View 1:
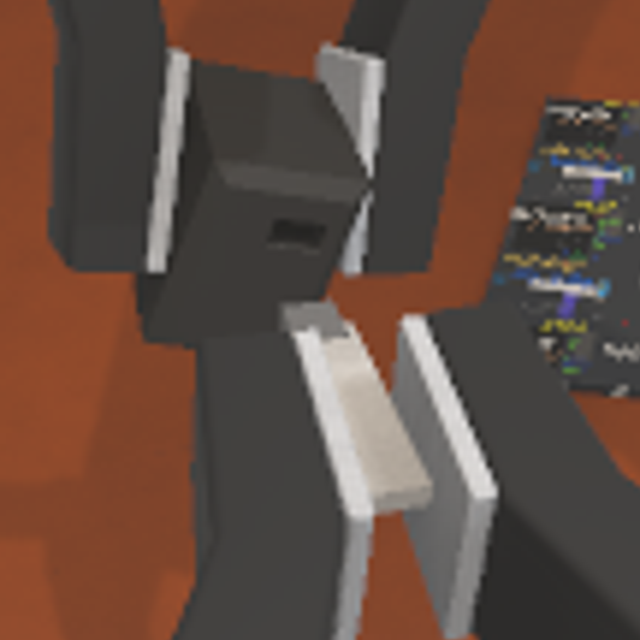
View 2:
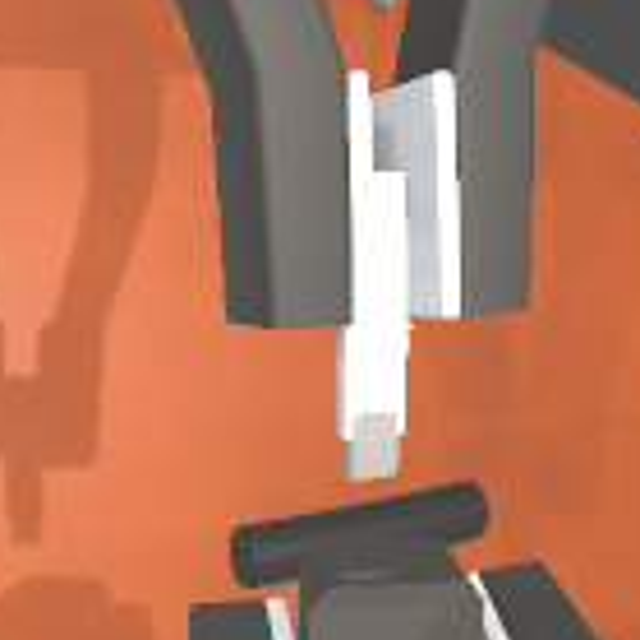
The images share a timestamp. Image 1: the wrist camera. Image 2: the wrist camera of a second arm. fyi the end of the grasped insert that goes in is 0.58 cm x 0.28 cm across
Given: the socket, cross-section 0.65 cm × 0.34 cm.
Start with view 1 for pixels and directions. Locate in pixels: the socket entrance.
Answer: (298,235)
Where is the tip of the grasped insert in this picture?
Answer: (306,312)
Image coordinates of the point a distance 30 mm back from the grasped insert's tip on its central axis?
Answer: (371,458)
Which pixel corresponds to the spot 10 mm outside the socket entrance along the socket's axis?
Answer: (313,281)
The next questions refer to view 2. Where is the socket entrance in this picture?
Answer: (368,574)
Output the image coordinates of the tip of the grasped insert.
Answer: (370,475)
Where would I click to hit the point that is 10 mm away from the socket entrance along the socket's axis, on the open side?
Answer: (371,496)
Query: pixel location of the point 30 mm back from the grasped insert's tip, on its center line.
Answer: (373,235)
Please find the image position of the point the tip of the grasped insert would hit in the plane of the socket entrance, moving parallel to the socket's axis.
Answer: (367,568)
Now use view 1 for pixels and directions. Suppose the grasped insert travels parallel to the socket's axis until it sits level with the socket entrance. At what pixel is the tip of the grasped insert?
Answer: (288,256)
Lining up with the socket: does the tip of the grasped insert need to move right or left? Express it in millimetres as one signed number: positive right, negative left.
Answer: 1.8
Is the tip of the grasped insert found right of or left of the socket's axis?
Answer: left
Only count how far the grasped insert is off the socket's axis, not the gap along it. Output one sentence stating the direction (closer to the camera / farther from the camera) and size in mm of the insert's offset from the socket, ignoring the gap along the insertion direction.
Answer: The insert is 2.6 mm farther from the camera.
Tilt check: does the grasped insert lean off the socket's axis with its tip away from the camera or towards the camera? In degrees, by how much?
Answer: away, 4.9°
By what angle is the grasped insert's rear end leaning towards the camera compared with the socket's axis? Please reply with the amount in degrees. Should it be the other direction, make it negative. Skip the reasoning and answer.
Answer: 4.9
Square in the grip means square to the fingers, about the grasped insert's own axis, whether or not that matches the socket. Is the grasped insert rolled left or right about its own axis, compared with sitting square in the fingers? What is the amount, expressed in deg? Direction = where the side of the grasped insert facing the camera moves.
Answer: Can't tell exactly from this view: probably between 6.0° left and 28.0° right. A closer look or another angle would help.
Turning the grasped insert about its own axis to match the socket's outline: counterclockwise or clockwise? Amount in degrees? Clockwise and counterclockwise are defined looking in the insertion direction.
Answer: Can't tell exactly from this view: somewhere between 21.0° clockwise and 14.0° counterclockwise. A closer look or another angle would help.
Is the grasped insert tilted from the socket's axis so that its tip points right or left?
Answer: left
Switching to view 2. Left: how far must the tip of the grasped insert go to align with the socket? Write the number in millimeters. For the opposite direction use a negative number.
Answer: -0.2
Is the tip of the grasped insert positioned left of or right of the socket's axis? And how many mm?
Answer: left, 0.2 mm
